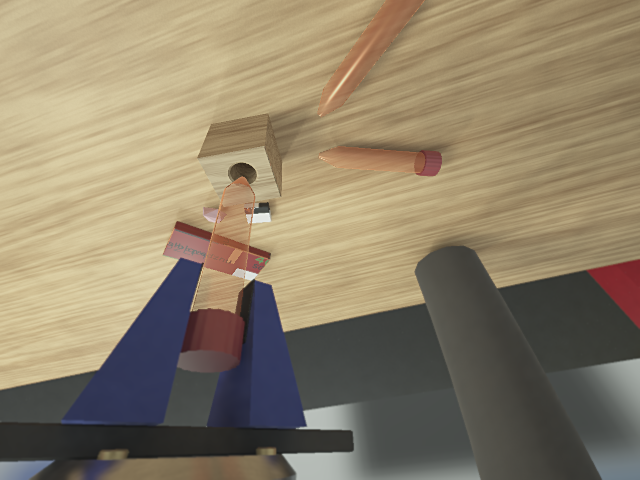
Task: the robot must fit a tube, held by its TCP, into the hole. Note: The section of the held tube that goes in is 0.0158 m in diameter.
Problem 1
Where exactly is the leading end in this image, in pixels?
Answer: [242, 179]

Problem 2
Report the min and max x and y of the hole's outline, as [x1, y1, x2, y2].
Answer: [229, 163, 256, 185]

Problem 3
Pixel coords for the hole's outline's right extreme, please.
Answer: [256, 178]

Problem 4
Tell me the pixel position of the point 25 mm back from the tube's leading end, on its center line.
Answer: [236, 210]

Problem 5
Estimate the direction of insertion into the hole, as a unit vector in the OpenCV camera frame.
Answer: [-0.08, -0.74, 0.67]

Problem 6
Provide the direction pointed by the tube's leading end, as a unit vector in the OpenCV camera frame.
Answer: [-0.08, -0.74, 0.67]

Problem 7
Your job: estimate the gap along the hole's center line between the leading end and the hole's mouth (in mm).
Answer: 23.6

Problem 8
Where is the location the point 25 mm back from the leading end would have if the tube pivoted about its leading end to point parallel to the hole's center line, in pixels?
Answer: [237, 210]

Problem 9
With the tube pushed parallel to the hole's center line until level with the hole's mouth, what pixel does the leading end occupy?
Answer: [246, 156]

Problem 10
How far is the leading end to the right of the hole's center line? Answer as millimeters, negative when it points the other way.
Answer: 0.0

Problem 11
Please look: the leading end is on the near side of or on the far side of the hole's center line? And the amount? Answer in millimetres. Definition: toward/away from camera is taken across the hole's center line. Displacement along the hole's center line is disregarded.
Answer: 13.8 mm to the near side
